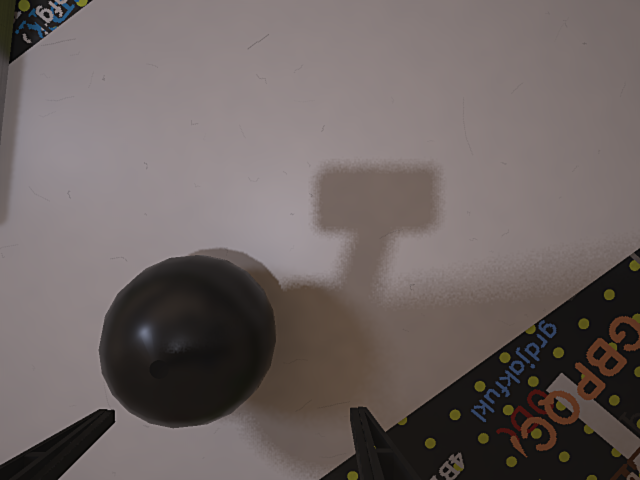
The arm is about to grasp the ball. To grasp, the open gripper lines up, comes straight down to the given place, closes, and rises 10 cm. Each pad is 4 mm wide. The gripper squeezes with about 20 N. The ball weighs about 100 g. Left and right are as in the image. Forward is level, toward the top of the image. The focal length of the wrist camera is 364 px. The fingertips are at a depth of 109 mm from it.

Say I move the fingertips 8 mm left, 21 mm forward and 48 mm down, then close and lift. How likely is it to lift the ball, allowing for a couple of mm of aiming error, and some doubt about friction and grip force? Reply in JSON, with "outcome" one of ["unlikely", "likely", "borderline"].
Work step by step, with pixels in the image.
Open fingertips: (156, 308) and (319, 307)
Their height above the table: 33 mm
Way in: a finger hits the ball at (117, 333).
Answer: {"outcome": "unlikely"}

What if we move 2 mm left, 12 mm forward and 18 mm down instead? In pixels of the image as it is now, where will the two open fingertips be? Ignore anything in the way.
(137, 354) and (339, 353)

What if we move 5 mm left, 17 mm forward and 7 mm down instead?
(111, 350) and (333, 348)

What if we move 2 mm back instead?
(115, 420) and (349, 418)

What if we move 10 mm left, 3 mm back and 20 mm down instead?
(119, 395) and (317, 393)
